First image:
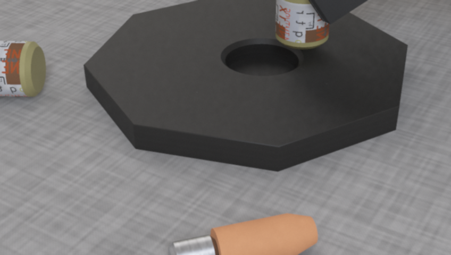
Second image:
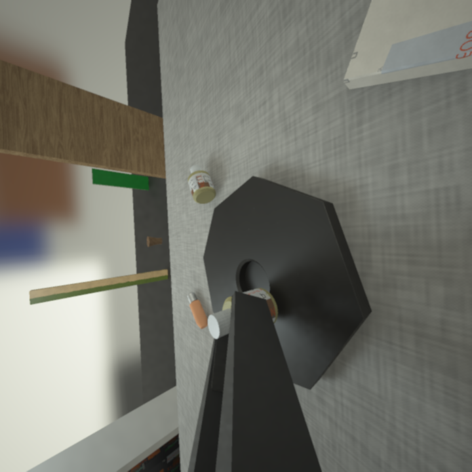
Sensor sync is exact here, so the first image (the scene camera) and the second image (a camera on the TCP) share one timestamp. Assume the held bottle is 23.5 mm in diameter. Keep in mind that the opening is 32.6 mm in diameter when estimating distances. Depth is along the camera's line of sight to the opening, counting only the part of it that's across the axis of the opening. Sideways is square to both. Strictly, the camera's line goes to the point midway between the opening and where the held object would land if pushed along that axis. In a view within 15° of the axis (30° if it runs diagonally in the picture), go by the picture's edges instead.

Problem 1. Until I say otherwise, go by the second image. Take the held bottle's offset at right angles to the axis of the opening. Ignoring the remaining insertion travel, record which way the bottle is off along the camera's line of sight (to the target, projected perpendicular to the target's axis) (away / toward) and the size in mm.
Toward, 10.7 mm
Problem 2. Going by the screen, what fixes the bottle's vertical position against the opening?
Bring it higher
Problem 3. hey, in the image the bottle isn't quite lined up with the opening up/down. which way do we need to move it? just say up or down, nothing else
up
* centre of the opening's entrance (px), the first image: (262, 56)
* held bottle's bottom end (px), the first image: (301, 39)
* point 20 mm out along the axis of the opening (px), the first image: (263, 13)
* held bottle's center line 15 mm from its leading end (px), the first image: (303, 8)
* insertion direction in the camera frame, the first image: [0.01, 0.84, 0.54]
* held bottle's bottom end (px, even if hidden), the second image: (265, 305)
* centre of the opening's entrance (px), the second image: (250, 283)
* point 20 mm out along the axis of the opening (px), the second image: (229, 289)
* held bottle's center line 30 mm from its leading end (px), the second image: (228, 320)
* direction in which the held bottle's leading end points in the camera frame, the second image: [0.79, -0.04, 0.62]
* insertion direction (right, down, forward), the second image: [0.78, -0.04, 0.62]
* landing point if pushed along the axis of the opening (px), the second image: (269, 304)
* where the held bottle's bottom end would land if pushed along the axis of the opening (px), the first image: (301, 46)
